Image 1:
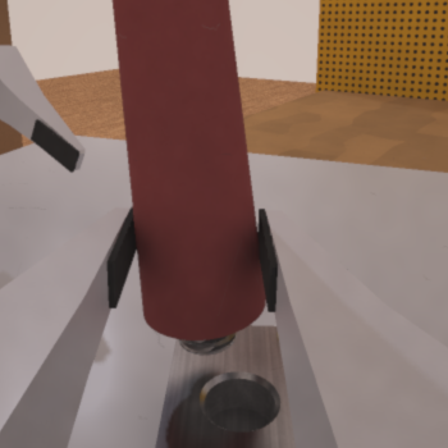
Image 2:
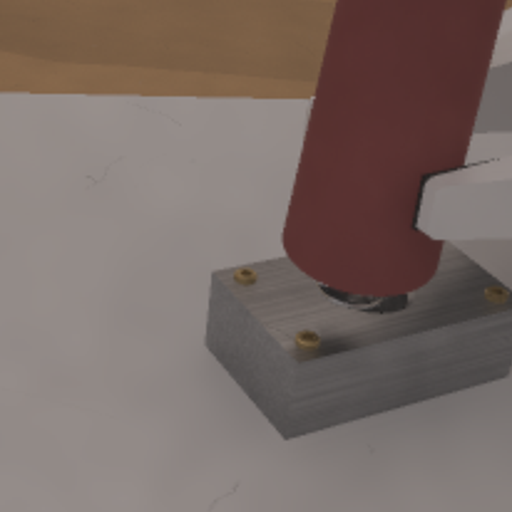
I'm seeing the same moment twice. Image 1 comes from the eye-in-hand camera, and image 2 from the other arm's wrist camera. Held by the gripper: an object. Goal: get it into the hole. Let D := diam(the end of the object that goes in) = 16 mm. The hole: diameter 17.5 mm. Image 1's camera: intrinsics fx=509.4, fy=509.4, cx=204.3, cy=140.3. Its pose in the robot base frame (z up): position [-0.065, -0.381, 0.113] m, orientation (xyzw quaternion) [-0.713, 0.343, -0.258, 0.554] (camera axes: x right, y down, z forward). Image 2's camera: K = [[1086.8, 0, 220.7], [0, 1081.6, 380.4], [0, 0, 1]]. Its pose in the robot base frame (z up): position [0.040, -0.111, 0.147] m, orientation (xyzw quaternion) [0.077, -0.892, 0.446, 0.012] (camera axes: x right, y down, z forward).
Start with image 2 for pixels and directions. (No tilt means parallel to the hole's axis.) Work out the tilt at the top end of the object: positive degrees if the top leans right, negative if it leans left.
+2.4°
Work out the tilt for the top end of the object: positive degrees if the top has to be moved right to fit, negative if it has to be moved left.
-2.4°
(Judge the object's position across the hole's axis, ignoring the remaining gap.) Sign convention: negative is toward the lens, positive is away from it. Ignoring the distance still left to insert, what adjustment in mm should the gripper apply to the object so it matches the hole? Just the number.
14.5
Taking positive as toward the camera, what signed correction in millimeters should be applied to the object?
-14.5 mm
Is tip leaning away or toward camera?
away
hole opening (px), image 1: (239, 399)
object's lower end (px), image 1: (208, 337)
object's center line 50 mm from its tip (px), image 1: (188, 156)
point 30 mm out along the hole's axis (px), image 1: (240, 289)
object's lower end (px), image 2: (350, 287)
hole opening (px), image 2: (370, 288)
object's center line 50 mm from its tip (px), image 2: (404, 66)
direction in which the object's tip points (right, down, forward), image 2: [-0.11, 0.74, 0.67]
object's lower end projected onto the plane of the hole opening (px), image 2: (344, 319)
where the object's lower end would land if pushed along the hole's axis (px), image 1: (208, 363)
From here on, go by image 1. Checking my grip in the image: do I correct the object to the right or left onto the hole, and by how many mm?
Right, 8.0 mm
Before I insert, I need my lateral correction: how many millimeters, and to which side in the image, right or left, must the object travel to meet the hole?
8.0 mm, right
